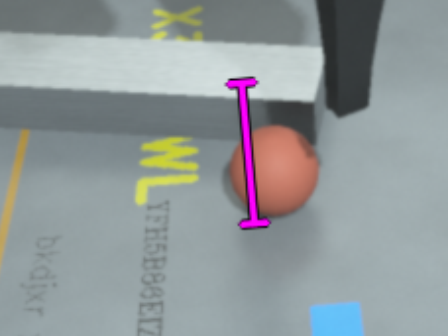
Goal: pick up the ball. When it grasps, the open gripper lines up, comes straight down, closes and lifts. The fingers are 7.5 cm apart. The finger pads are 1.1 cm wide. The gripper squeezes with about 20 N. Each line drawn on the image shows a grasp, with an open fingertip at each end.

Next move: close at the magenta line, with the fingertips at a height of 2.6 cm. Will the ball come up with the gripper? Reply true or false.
false
